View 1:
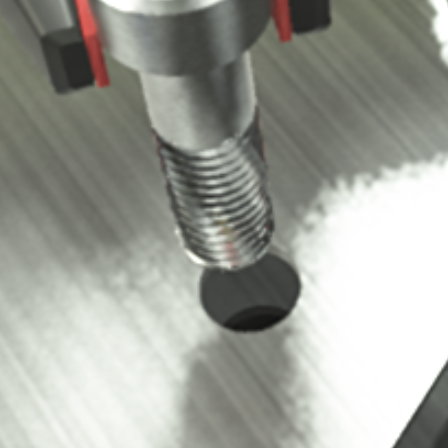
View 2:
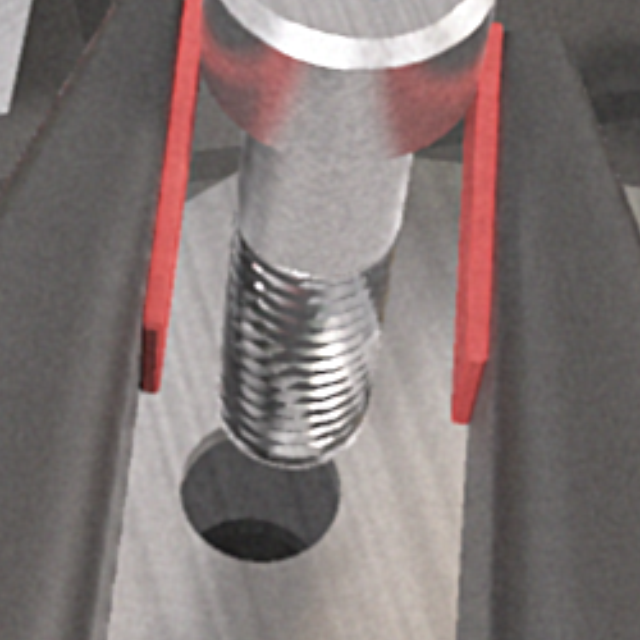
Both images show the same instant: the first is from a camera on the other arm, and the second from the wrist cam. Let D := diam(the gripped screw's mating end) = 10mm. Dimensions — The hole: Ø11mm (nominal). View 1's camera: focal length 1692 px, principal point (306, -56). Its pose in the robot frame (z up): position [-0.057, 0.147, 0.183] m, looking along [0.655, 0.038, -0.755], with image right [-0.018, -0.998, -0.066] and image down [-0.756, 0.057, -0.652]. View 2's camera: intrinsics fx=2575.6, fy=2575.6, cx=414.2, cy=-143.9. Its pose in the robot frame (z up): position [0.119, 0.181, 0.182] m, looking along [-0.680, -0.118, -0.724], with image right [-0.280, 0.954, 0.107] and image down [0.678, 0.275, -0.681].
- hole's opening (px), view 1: (249, 286)
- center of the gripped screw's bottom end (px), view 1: (226, 229)
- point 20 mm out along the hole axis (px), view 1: (231, 182)
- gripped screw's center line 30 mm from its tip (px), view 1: (191, 48)
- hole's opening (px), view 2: (260, 488)
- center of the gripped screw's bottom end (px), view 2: (291, 403)
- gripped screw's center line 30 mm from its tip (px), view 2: (330, 120)
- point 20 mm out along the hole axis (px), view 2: (281, 326)
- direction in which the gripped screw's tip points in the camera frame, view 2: [-0.11, 0.68, 0.72]
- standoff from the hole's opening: 1.16 cm
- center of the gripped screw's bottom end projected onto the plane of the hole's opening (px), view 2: (279, 493)
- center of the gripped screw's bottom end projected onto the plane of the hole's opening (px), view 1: (237, 287)
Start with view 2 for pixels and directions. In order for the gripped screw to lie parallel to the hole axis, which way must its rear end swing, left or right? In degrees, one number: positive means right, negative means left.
0
